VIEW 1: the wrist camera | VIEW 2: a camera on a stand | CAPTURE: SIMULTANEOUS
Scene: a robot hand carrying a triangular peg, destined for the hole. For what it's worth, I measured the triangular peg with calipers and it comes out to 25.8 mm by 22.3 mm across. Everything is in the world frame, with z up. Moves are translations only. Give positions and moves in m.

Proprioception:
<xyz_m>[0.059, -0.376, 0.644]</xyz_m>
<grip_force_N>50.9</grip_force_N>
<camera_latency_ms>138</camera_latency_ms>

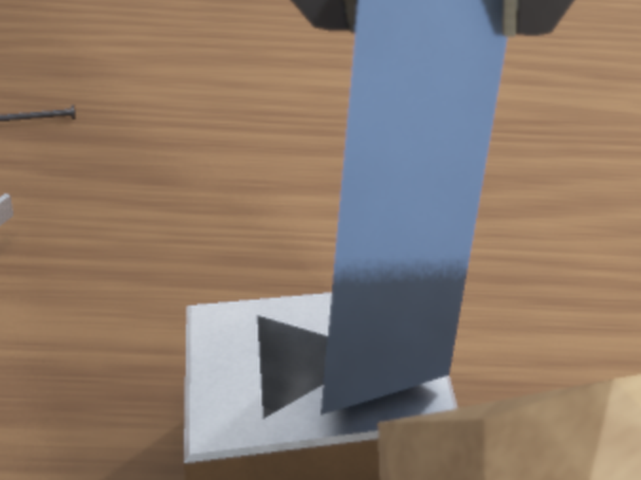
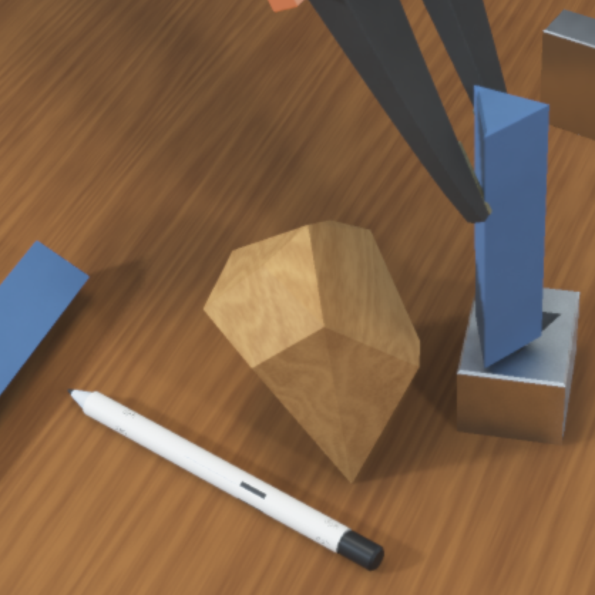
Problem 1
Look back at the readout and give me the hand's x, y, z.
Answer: [0.059, -0.376, 0.644]

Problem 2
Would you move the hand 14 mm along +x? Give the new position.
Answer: [0.073, -0.376, 0.644]
